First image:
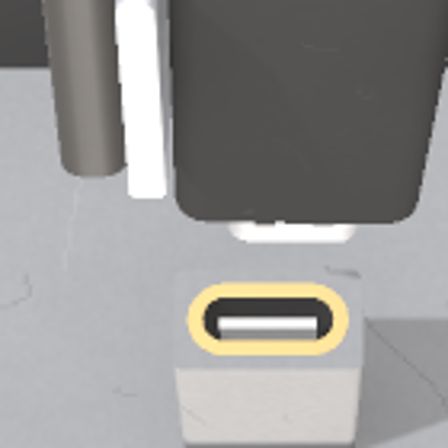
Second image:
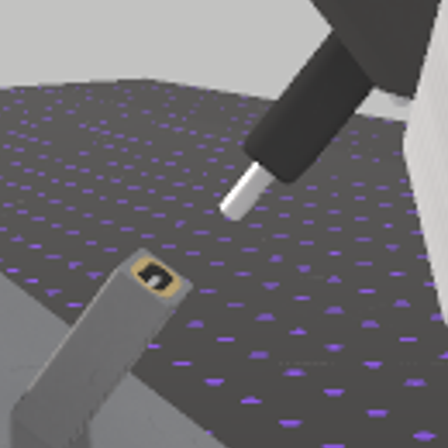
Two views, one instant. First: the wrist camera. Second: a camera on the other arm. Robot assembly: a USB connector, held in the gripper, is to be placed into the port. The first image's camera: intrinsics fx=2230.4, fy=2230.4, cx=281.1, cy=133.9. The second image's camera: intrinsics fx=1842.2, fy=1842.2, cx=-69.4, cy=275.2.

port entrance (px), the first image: (268, 319)
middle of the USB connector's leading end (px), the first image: (292, 225)
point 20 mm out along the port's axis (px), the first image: (266, 205)
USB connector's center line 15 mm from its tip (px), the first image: (301, 119)
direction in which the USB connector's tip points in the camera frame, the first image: [-0.03, 0.45, 0.89]
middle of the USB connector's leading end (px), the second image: (233, 209)
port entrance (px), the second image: (156, 277)
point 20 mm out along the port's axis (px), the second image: (267, 128)
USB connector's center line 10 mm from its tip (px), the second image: (293, 135)
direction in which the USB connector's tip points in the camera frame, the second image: [-0.55, 0.75, 0.37]
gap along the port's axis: 11 mm
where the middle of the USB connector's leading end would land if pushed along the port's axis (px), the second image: (170, 293)
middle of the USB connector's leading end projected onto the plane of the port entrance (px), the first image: (291, 287)

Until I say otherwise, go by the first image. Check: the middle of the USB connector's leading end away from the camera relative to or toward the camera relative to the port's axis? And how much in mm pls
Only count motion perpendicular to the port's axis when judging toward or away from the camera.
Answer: away, 2 mm

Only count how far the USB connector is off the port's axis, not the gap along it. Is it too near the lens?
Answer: No

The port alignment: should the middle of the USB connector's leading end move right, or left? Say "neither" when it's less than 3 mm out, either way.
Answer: neither

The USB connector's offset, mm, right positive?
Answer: 2 mm

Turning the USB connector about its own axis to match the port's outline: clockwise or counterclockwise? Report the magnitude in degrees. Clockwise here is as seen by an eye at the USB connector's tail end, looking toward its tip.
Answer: 0.0°

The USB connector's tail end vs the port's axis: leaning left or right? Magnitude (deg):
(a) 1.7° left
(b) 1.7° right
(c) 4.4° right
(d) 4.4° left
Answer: b

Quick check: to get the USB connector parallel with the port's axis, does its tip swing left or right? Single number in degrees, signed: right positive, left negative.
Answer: 1.7

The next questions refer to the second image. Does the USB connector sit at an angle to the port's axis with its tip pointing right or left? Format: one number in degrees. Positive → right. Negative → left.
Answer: -1.8
